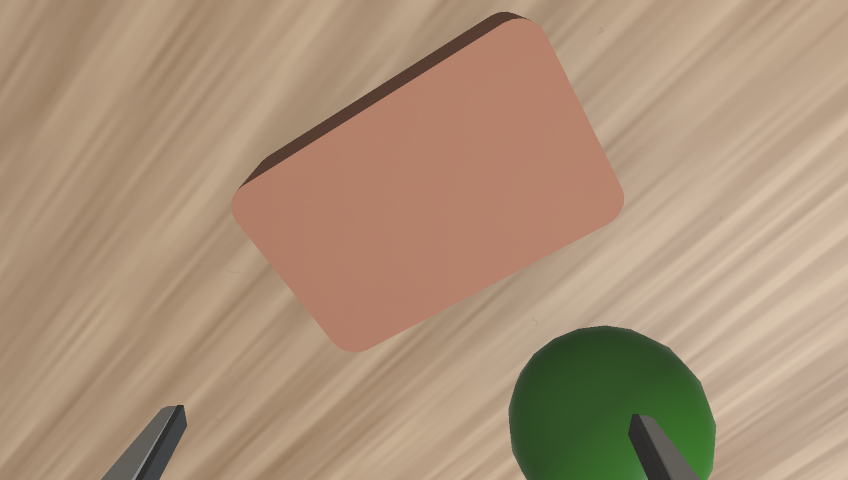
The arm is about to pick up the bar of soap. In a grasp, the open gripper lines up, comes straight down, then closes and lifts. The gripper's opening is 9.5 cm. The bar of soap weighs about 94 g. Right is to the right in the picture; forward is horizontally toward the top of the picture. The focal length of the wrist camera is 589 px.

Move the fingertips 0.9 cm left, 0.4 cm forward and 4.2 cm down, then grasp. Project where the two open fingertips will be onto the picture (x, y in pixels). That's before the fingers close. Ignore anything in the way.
(207, 300) and (552, 308)

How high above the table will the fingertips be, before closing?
2.0 cm

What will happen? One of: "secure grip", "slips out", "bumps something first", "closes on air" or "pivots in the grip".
slips out
